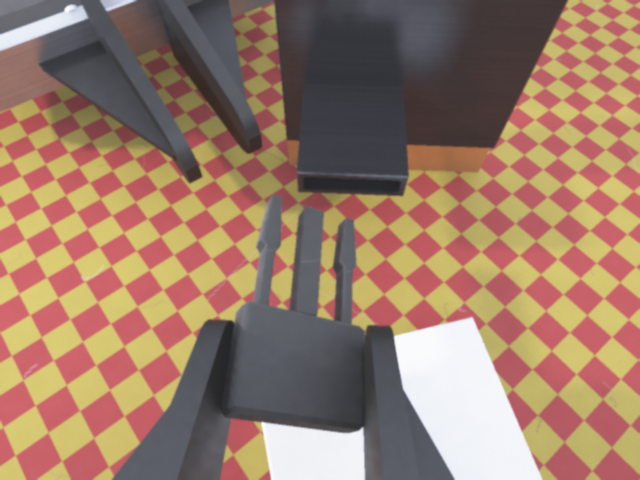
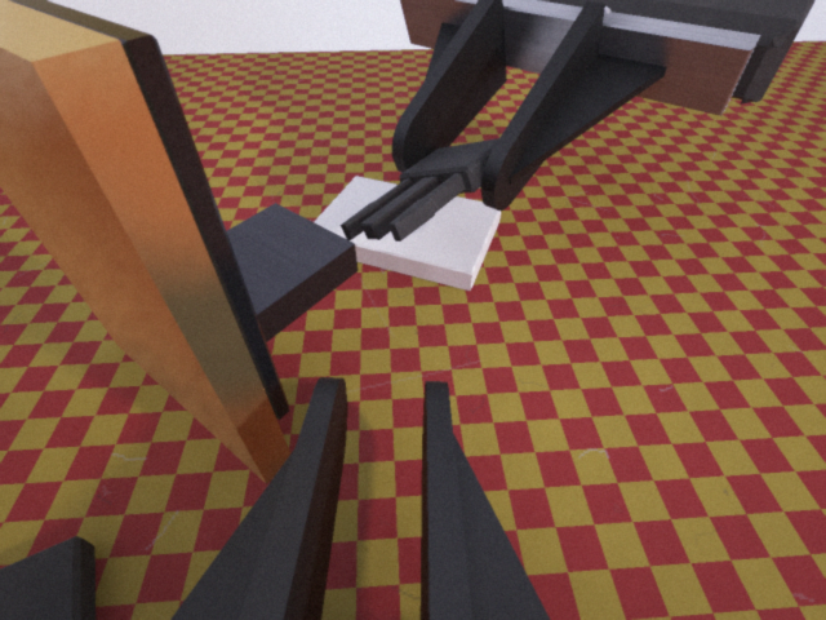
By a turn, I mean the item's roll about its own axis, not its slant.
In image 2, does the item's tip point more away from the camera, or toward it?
toward

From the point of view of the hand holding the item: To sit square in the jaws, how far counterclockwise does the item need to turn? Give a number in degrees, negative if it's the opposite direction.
+25

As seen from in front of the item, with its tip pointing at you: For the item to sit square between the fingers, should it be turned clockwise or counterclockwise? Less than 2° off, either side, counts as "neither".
clockwise
